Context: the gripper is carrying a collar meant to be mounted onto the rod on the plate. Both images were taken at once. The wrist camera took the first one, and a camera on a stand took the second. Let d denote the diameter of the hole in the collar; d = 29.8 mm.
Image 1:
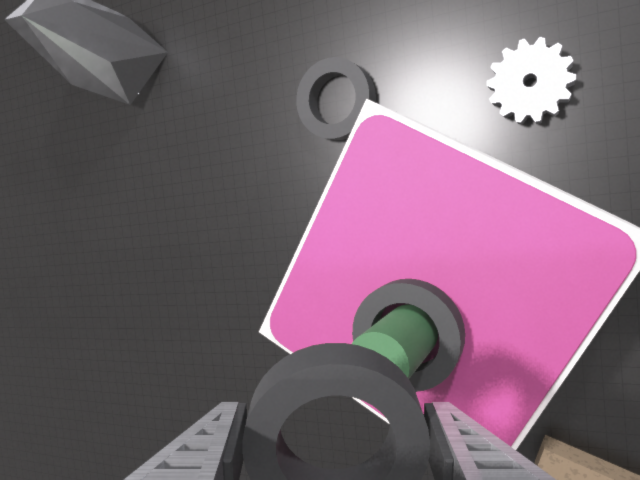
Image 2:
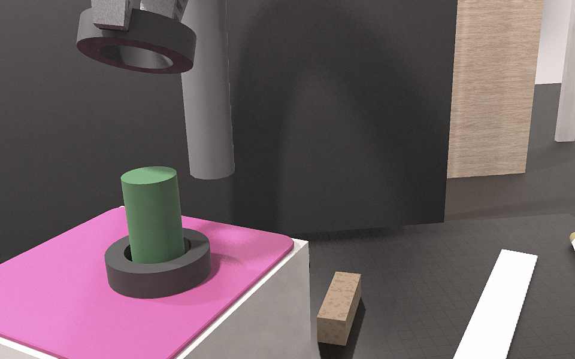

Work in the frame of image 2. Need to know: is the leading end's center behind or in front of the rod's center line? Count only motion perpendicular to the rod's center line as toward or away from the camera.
behind
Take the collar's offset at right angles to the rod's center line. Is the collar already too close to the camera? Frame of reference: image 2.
No
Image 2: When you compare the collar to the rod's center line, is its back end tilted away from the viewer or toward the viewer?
away
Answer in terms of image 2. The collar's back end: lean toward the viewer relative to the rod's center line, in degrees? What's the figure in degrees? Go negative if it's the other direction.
-22
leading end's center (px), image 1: (334, 421)
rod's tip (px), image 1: (377, 364)
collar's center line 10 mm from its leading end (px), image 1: (335, 444)
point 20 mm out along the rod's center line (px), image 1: (357, 383)
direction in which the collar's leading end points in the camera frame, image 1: [0.00, -0.24, 0.97]
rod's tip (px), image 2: (148, 174)
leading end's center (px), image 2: (136, 57)
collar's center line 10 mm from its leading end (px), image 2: (139, 33)
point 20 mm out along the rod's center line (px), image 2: (143, 129)
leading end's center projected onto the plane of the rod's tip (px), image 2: (149, 171)
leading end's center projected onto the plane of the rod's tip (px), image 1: (389, 364)
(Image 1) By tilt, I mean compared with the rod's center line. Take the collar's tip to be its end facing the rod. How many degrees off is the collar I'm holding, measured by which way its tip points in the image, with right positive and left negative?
-24°
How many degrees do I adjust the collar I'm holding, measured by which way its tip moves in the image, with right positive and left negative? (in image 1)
24°
